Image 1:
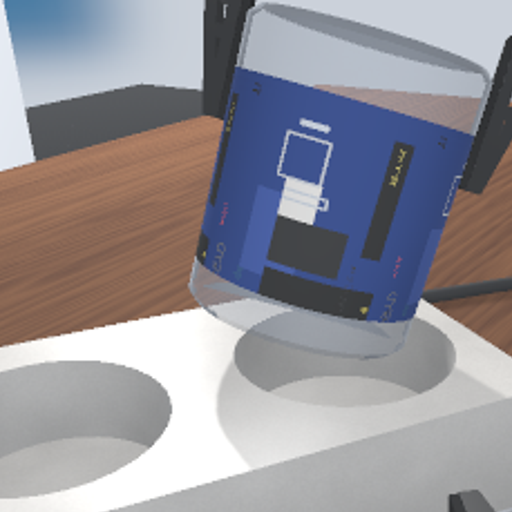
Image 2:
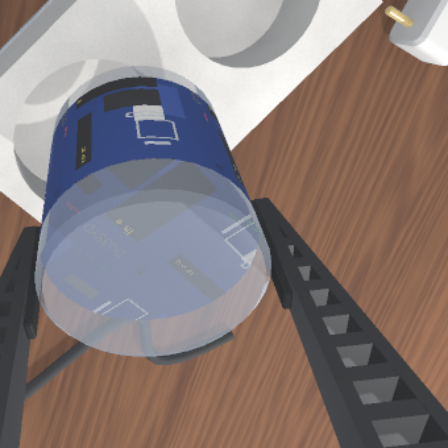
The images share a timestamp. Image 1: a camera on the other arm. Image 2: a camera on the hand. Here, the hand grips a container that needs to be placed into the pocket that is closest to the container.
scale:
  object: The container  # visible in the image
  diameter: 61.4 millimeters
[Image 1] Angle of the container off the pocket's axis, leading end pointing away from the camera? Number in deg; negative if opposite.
-10
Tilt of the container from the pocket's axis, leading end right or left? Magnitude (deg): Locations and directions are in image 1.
Left, 16°
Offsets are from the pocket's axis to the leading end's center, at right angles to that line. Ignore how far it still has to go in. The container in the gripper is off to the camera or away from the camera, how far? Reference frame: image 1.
Away from the camera, 1.6 mm.
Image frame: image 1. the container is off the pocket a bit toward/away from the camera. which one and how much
away, 1.6 mm
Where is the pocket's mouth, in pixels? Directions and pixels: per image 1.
(344, 349)
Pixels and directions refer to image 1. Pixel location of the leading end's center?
(296, 317)
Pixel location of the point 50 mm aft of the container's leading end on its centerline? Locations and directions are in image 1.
(347, 133)
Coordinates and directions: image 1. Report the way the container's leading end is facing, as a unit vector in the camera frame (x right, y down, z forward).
[-0.26, 0.89, 0.38]
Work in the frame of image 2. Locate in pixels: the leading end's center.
(136, 139)
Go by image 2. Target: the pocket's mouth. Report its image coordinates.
(96, 140)
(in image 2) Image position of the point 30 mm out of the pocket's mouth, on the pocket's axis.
(116, 168)
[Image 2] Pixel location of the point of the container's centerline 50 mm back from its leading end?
(147, 230)
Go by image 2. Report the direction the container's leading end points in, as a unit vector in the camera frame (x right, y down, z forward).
[-0.05, -0.56, 0.83]
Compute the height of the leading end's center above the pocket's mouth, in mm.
9.2 mm
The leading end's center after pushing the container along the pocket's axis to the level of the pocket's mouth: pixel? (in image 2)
(129, 132)
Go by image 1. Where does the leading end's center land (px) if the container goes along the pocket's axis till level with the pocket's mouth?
(297, 347)
